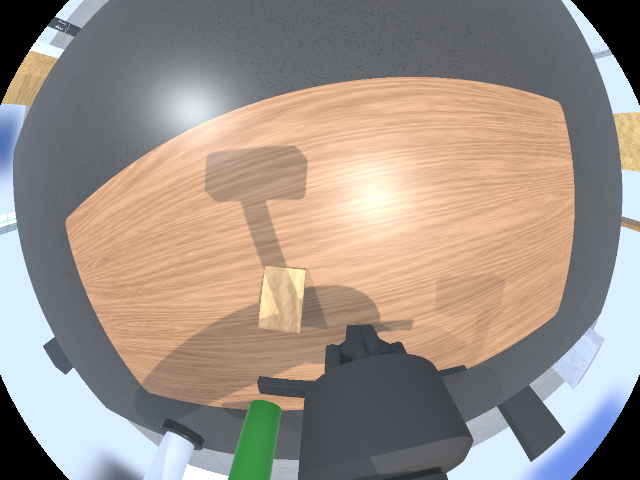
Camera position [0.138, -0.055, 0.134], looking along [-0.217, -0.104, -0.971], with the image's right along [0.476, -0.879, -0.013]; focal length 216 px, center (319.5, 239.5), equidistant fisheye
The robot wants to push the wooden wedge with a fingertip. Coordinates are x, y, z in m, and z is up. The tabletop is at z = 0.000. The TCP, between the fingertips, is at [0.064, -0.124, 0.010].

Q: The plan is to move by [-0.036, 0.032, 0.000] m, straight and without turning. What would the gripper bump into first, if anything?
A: Nothing

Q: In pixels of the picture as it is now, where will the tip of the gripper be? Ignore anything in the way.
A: [297, 348]
